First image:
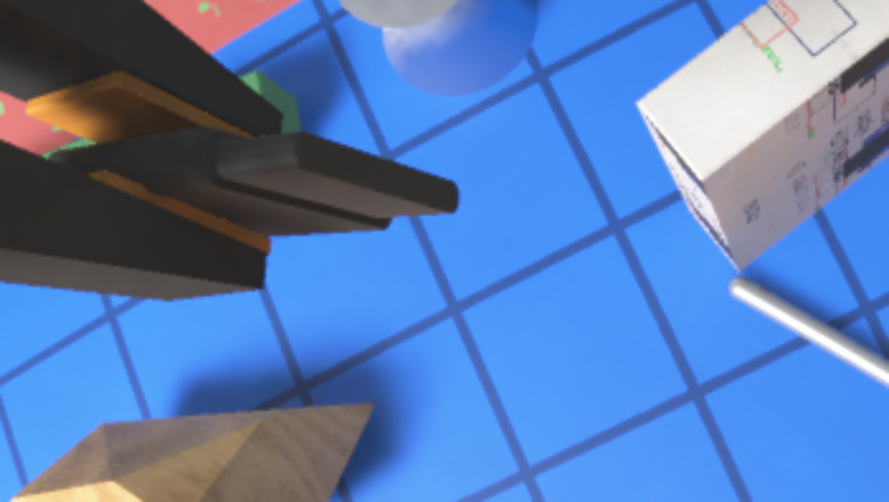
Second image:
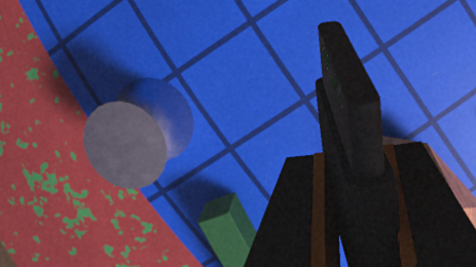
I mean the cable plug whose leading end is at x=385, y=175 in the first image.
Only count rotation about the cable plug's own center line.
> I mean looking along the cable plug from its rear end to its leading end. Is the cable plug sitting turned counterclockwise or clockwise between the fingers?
clockwise
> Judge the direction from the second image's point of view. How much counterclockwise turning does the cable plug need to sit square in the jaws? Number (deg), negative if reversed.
-9
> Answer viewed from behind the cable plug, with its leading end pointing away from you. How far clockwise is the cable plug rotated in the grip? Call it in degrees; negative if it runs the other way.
9
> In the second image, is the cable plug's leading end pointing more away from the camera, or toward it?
toward
